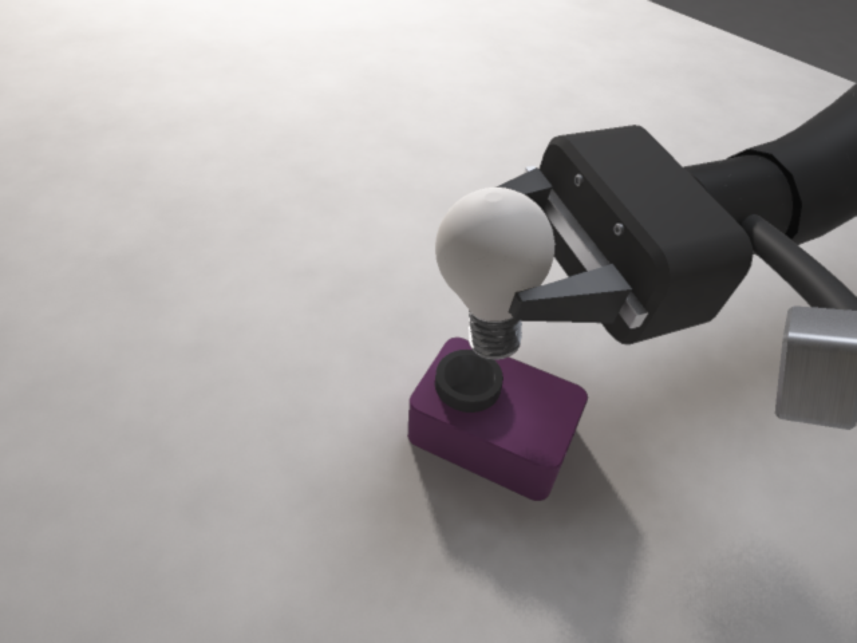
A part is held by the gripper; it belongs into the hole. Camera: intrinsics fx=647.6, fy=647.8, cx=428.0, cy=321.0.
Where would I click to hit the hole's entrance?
(469,374)

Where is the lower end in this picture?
(495,342)

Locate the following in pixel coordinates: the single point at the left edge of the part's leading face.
(472,340)

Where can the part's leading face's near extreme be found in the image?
(492,359)

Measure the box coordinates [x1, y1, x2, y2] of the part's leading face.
[471, 326, 519, 359]

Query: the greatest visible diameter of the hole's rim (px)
52 px

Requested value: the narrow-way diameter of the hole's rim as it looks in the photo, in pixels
40 px

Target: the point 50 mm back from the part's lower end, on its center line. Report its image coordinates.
(494,261)

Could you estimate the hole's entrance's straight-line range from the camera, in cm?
33.5 cm

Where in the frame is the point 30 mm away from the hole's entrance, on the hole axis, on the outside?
(476,335)

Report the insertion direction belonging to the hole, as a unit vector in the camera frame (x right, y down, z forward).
[-0.06, 0.68, 0.73]

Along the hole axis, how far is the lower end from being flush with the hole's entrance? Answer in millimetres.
20 mm

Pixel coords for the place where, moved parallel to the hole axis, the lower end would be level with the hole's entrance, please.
(490,368)

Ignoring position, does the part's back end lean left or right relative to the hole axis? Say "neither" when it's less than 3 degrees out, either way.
Left

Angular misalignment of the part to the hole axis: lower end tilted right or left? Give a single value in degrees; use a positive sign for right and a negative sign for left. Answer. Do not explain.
+8

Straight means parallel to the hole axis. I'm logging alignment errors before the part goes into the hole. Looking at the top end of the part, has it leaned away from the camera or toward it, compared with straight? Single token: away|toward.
away

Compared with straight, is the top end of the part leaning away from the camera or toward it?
Away

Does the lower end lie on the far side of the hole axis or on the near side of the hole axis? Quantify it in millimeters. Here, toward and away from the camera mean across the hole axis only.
Far side, 7 mm

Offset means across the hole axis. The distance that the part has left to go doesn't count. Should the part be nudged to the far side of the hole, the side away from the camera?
No

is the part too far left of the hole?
no

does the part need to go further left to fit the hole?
yes
